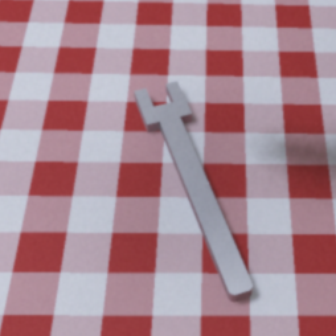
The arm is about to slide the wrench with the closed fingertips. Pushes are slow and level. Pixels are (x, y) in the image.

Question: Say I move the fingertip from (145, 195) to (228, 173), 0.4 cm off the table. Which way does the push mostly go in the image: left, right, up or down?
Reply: right

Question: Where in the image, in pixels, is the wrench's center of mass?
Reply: (190, 172)

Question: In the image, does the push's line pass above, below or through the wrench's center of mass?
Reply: Below it

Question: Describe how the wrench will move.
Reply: It slides, and turns counterclockwise by about 25° (seen from above).
